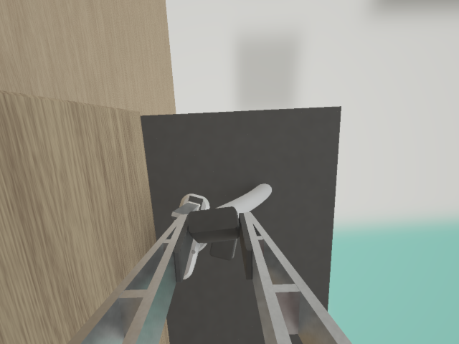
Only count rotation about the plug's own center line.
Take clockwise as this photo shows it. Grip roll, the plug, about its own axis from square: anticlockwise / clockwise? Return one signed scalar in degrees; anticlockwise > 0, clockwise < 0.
+4

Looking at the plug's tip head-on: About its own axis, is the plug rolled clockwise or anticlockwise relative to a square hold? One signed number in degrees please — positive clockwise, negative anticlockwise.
+4
